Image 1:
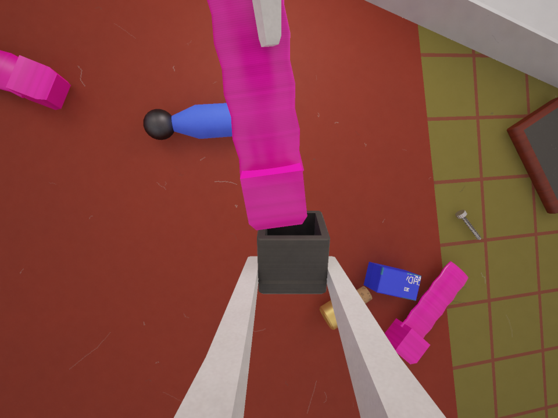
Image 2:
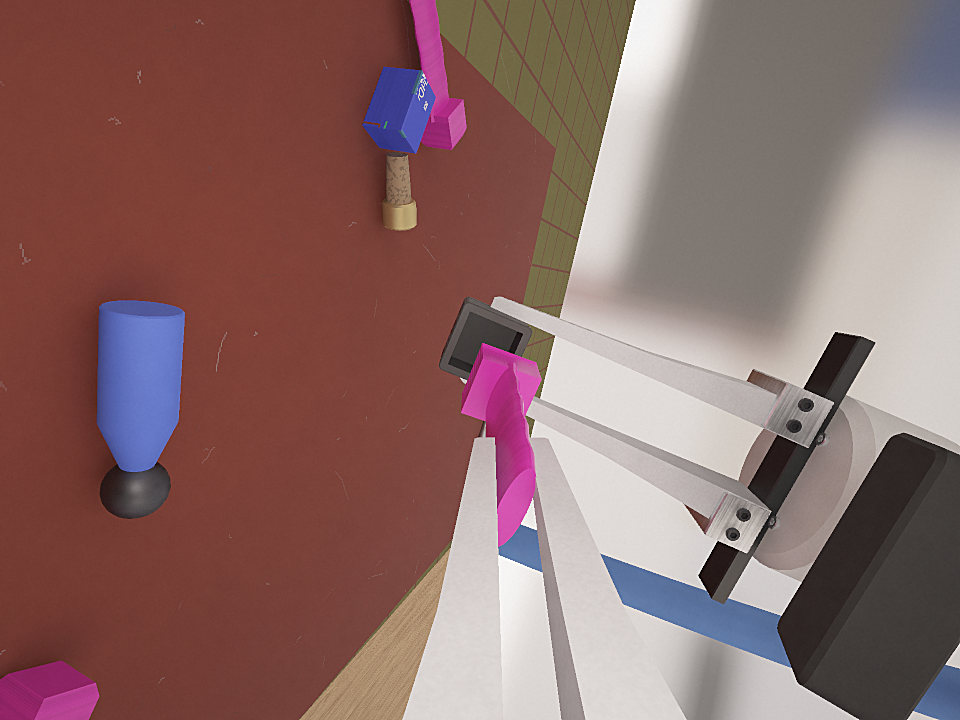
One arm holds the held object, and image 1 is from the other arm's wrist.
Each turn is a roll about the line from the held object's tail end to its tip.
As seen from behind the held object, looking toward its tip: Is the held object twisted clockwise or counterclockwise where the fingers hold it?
clockwise
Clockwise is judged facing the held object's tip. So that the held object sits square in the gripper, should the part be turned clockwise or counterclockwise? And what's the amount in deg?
clockwise, 21°
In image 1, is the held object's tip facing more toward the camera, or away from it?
away
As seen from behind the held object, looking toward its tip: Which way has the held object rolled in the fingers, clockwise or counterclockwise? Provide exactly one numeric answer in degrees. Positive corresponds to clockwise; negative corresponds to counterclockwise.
21
